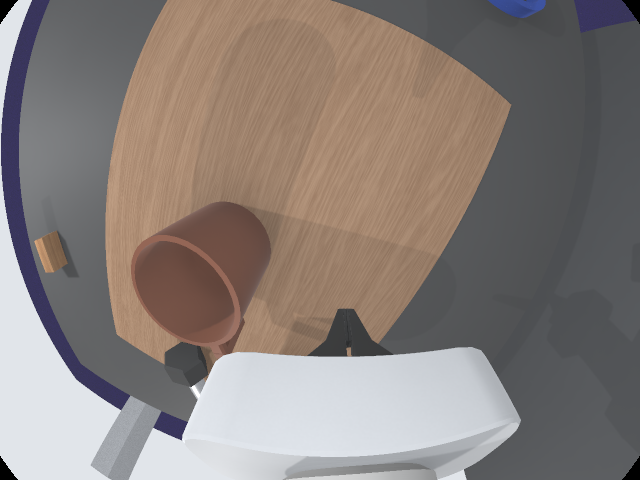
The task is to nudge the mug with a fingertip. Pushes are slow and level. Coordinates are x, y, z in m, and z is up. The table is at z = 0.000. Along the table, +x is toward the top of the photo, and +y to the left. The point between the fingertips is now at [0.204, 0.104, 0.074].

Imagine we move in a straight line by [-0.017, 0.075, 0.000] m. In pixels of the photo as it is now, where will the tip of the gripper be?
[223, 325]

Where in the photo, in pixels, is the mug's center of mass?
[212, 270]

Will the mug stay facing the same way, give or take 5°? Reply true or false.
false

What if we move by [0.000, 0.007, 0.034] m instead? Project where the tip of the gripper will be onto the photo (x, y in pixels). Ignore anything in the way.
[333, 358]

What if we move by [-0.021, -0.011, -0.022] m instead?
[358, 316]

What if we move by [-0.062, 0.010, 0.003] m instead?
[325, 380]

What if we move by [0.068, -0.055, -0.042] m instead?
[430, 181]
